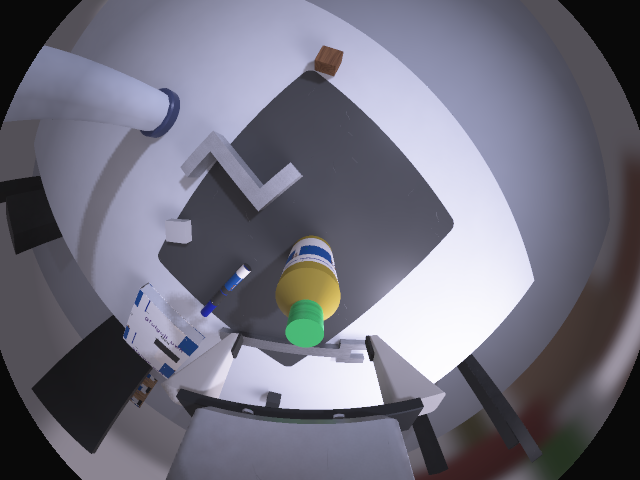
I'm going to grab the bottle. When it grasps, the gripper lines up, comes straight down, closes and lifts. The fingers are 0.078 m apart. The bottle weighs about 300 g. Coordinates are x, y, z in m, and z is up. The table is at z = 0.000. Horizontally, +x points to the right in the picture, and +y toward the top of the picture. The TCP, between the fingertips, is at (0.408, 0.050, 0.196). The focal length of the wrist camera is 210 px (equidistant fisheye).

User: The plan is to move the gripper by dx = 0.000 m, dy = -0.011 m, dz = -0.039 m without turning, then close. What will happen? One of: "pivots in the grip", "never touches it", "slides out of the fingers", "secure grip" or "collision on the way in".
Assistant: secure grip

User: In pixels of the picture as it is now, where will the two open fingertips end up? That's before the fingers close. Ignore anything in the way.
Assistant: (259, 316) and (355, 317)

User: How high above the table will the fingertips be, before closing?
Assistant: 0.157 m
